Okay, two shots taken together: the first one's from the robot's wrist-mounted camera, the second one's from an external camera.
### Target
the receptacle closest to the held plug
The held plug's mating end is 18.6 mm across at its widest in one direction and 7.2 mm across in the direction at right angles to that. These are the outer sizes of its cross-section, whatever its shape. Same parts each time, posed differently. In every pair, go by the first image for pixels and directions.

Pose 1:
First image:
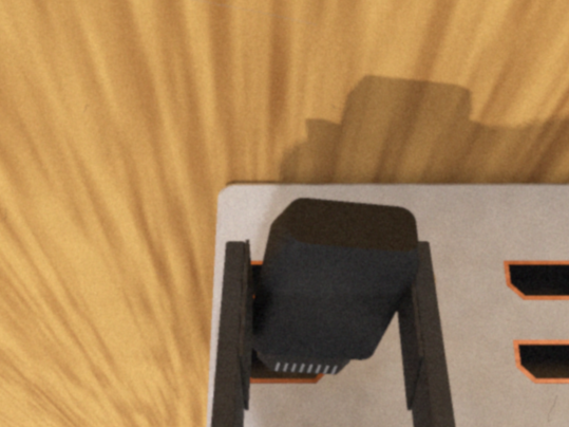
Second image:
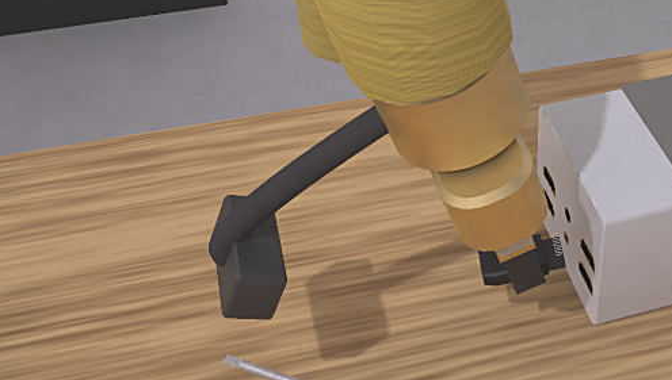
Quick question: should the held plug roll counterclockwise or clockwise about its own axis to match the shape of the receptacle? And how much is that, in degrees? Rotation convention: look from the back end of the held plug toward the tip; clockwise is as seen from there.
0 deg
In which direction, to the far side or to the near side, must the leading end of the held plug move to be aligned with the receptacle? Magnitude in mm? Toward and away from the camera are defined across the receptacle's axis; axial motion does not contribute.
3.2 mm to the far side
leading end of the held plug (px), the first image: x=303, y=356
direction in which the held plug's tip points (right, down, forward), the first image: [-0.16, 0.55, 0.82]

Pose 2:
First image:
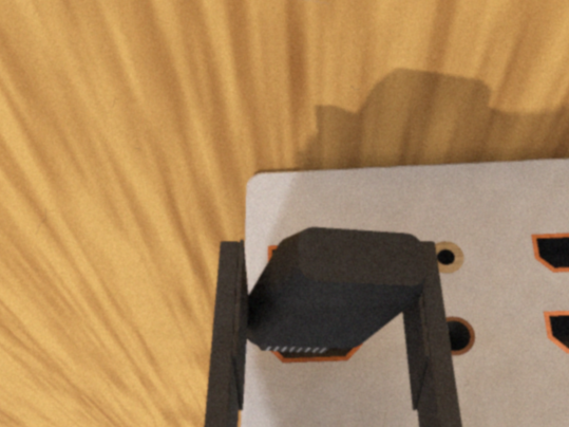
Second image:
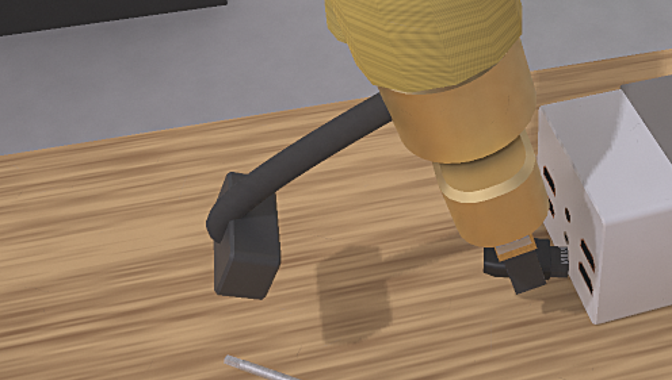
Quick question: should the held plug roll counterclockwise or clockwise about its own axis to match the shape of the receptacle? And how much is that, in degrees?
2 deg clockwise
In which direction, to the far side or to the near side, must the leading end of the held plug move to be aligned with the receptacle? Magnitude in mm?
2.6 mm to the far side
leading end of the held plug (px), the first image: x=292, y=334
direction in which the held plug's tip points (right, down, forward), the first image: [-0.24, 0.35, 0.90]

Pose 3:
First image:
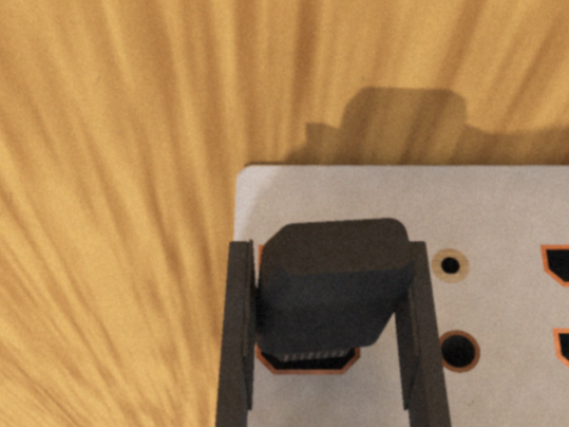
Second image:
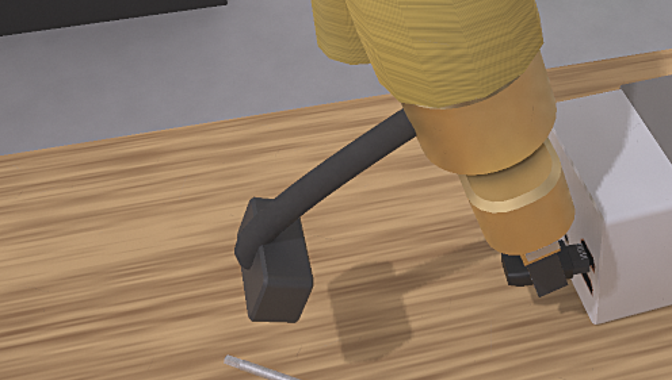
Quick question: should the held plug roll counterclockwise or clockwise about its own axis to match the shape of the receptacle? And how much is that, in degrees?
7 deg clockwise
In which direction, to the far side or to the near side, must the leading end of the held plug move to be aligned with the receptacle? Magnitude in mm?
1.6 mm to the near side
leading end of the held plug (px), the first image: x=310, y=341
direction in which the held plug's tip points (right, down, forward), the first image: [-0.10, 0.42, 0.90]

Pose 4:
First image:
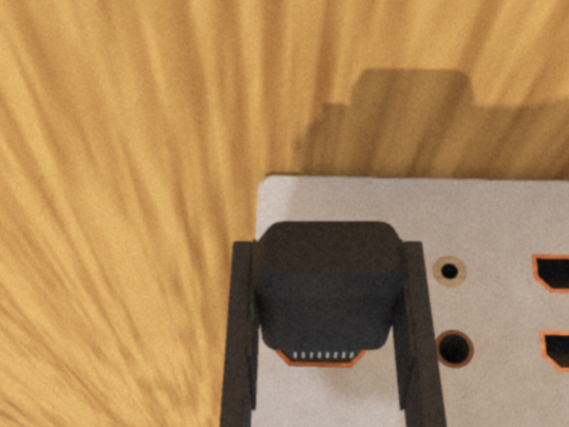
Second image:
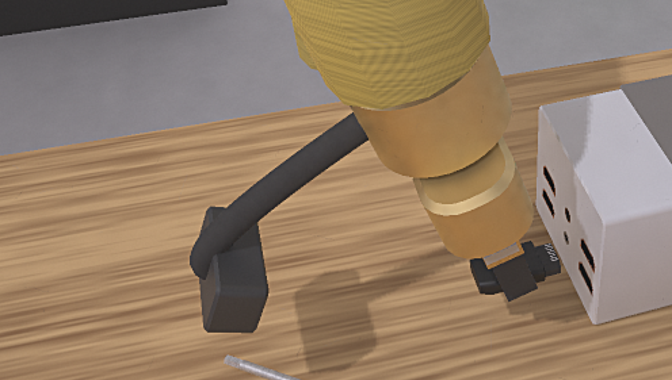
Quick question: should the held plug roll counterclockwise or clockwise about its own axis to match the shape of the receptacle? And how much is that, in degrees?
1 deg clockwise
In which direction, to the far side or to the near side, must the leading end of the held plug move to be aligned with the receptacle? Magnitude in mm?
4.5 mm to the far side
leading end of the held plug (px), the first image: x=322, y=341
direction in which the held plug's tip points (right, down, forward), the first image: [0.00, 0.41, 0.91]

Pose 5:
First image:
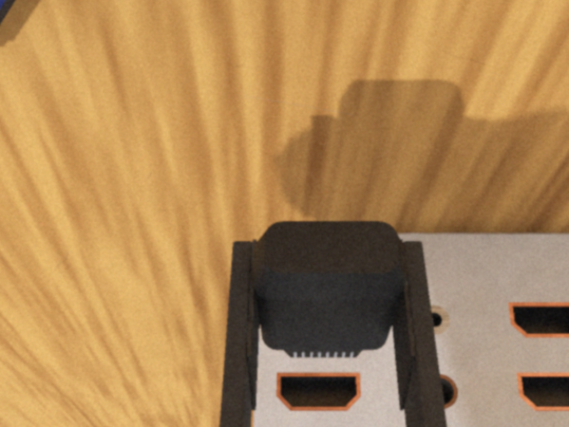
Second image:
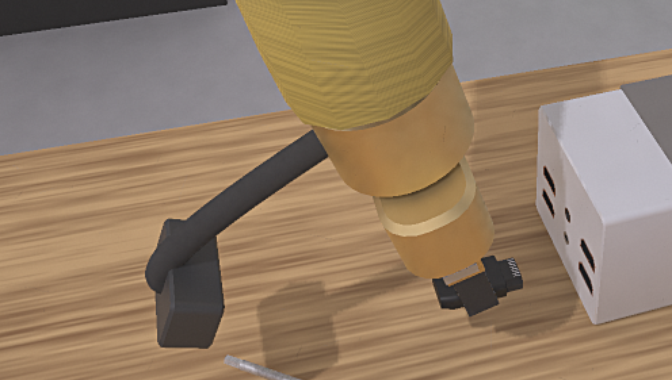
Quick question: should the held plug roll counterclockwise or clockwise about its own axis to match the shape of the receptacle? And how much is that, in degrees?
0 deg
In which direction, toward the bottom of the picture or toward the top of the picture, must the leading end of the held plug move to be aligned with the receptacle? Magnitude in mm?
0.0 mm
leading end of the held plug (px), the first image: x=322, y=341
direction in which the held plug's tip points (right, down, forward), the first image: [0.00, 0.41, 0.91]

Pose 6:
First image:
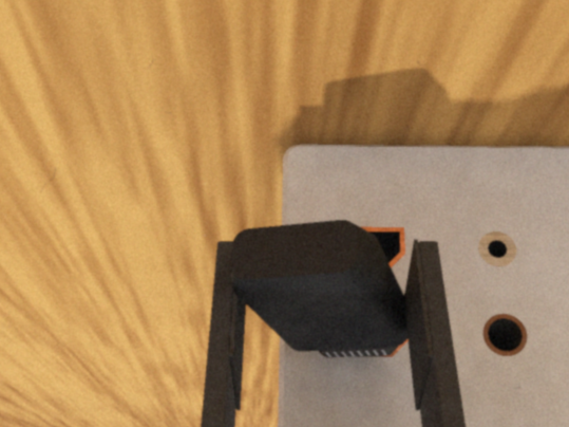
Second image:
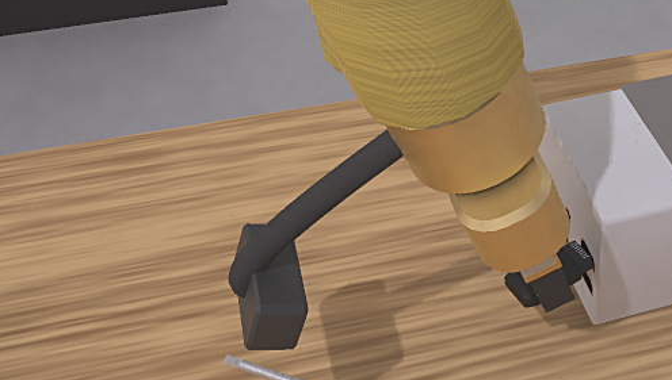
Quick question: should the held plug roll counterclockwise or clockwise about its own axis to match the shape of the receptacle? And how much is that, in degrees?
2 deg counterclockwise
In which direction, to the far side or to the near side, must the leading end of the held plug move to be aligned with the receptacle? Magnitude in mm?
2.0 mm to the far side
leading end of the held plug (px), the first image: x=358, y=339
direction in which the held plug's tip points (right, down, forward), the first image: [0.29, 0.39, 0.87]
